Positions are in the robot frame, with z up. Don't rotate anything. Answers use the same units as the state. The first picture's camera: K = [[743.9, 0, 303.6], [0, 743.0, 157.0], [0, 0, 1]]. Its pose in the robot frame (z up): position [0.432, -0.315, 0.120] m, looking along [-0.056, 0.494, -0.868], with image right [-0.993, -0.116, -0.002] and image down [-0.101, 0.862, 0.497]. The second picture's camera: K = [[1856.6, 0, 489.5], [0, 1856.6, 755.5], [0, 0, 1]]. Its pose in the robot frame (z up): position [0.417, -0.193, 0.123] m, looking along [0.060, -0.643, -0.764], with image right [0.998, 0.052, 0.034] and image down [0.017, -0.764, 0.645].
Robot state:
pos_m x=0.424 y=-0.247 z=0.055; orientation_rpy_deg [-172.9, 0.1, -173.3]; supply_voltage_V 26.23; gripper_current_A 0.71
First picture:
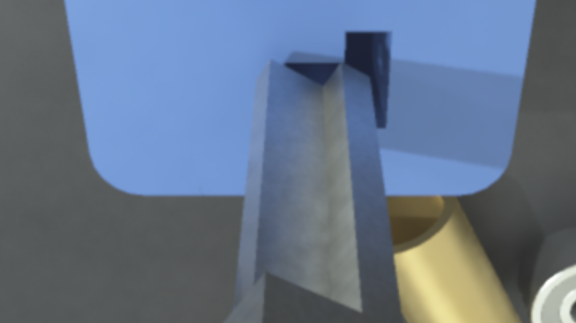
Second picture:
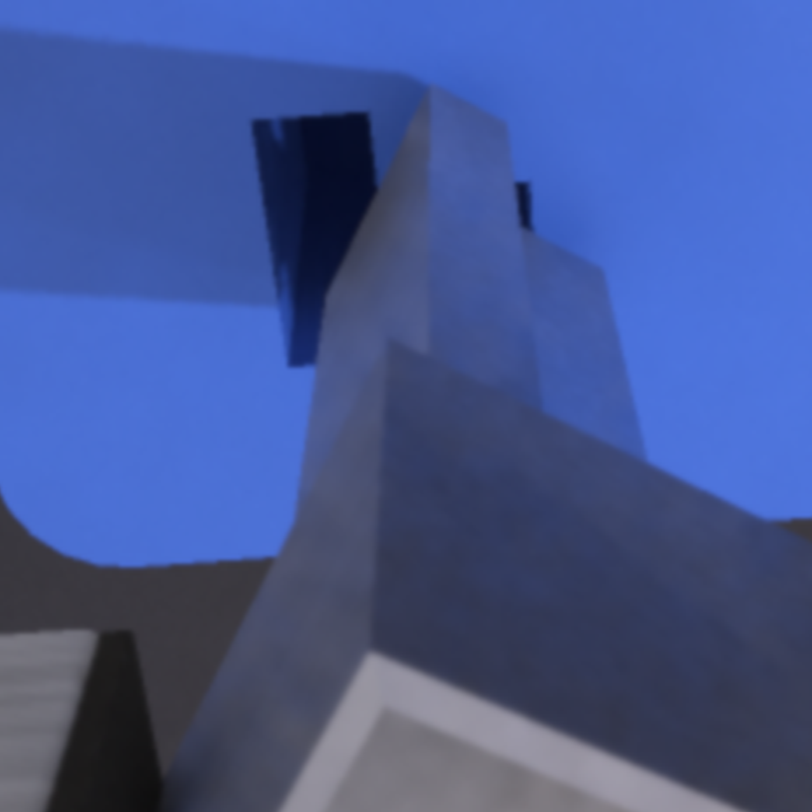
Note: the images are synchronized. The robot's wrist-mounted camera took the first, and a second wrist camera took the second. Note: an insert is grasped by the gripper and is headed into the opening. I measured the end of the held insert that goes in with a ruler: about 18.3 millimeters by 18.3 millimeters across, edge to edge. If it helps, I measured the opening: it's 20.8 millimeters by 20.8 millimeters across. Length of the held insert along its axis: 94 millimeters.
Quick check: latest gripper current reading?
0.71 A
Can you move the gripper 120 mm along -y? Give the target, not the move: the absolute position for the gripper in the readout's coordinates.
x=0.424 y=-0.367 z=0.055
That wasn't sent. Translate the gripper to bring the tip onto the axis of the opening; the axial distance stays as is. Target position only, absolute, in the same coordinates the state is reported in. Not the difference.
x=0.418 y=-0.248 z=0.055
